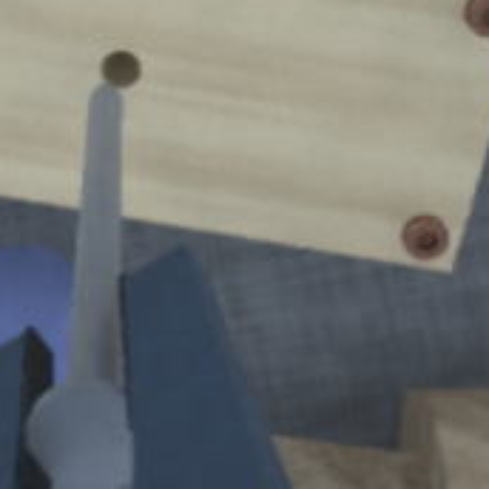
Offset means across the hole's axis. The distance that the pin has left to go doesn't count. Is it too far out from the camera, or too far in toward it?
Too far out from the camera, 1.4 mm.

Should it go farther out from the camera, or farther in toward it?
Farther in toward the camera, 1.4 mm.

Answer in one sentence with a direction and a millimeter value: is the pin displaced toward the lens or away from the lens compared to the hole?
It is displaced 1.4 mm away from the lens.

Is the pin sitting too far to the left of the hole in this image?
Yes
